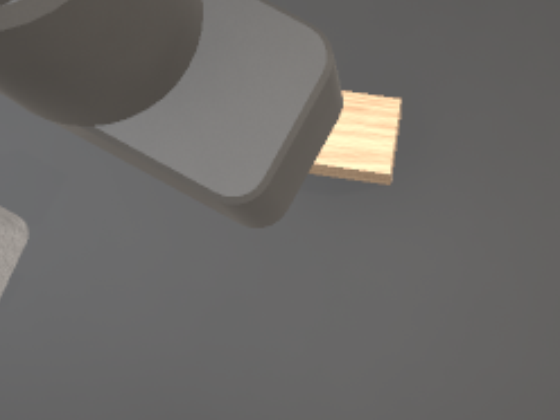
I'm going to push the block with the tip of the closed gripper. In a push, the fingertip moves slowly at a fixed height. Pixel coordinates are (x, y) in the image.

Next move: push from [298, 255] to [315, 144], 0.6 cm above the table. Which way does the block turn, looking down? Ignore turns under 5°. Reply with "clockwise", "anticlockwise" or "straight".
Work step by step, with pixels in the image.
In the image, it goes mostly up.
The center of mass is at [347, 136].
The push's line passes left of the center of mass.
Pushing up, left of the center of mass, turns it clockwise.
Answer: clockwise
